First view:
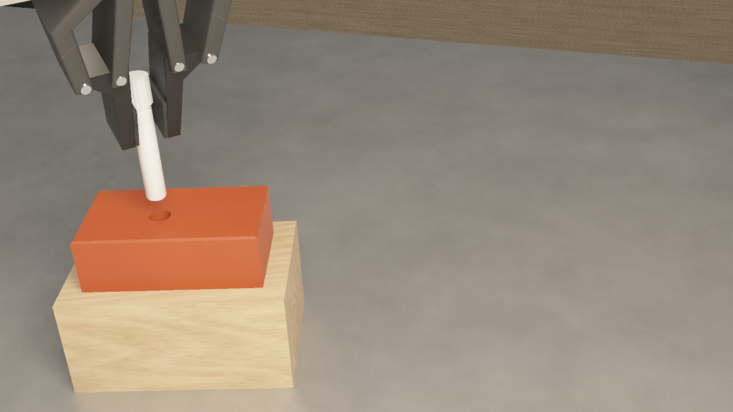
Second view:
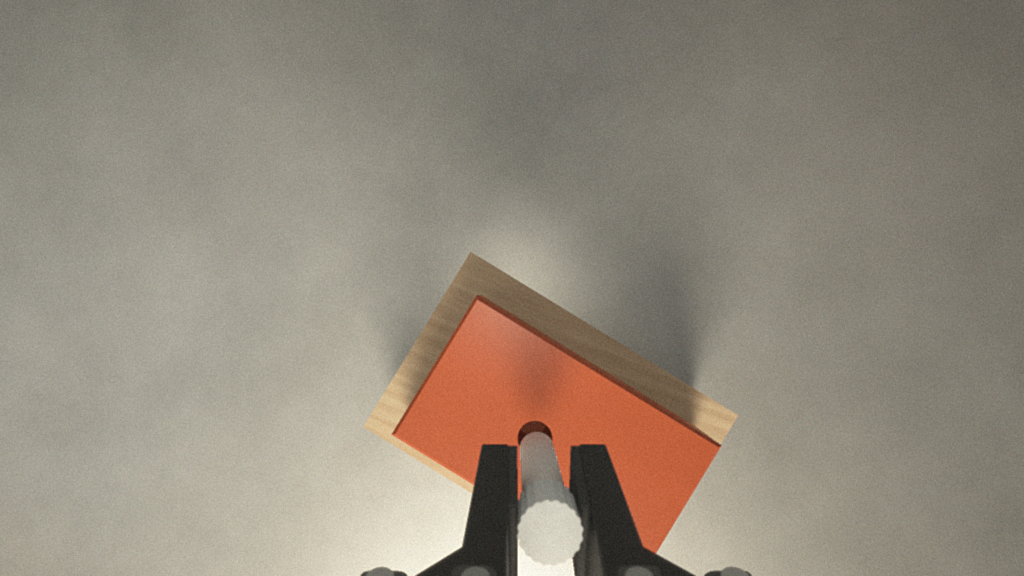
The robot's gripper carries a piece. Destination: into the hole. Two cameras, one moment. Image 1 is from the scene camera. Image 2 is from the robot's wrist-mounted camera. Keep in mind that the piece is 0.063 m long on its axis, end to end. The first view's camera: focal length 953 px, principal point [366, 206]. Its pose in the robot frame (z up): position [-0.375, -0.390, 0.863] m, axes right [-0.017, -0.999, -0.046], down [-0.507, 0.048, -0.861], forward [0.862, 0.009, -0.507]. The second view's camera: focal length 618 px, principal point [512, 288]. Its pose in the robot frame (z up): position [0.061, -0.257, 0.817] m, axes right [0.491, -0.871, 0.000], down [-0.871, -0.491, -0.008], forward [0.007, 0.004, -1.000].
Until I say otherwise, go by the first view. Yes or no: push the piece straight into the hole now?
Yes. It's lined up and straight, so push it straight in.

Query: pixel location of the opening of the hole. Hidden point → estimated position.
[159, 215]

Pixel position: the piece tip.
[156, 196]

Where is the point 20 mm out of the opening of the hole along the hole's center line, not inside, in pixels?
[153, 180]

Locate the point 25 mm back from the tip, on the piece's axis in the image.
[148, 150]

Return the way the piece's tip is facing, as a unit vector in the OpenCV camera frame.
[0.05, 0.86, 0.51]

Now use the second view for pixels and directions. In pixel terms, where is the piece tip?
[536, 448]

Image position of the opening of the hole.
[534, 438]

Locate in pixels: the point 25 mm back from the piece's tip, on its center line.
[540, 473]

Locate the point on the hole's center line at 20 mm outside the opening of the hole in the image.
[537, 455]

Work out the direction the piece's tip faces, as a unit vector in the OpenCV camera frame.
[0.00, 0.01, 1.00]

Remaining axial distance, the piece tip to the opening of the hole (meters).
0.0110 m

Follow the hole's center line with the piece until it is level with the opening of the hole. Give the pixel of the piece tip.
[535, 439]

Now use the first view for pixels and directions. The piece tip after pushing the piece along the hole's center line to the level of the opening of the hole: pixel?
[160, 215]
